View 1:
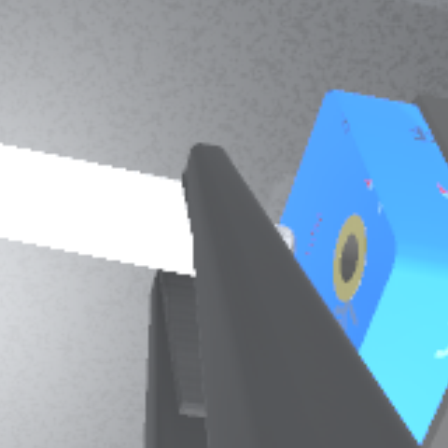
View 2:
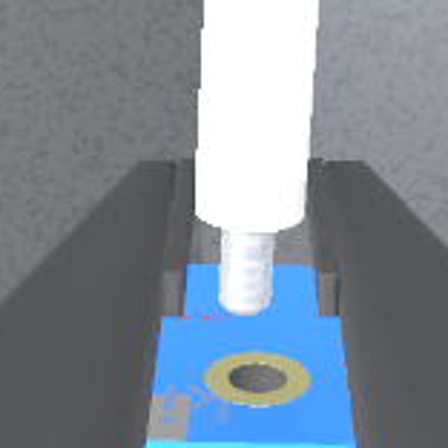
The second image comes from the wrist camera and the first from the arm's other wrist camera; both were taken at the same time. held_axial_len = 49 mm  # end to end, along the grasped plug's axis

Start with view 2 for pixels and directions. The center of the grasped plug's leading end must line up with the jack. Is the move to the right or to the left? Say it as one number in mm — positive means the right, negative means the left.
1.6

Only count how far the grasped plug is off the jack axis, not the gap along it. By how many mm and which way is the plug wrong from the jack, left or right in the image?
1.6 mm left

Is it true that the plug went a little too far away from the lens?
Yes

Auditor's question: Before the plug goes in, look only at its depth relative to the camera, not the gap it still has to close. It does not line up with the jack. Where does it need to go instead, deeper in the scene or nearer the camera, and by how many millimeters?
Nearer the camera, 2.0 mm

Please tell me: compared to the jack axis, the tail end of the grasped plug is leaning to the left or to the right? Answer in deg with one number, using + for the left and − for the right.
-2

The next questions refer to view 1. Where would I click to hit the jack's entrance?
(349, 257)

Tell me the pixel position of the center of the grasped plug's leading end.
(290, 249)

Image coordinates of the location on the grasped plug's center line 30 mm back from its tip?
(67, 204)

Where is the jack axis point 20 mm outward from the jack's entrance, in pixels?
(199, 231)

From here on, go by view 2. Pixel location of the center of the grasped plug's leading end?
(244, 307)

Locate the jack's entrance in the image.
(257, 378)

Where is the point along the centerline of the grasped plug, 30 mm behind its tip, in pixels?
(259, 34)

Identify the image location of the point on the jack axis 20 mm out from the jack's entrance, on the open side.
(262, 200)

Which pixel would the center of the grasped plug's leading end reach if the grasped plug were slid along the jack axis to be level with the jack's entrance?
(242, 368)

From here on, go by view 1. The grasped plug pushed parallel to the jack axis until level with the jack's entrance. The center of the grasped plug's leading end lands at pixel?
(342, 258)
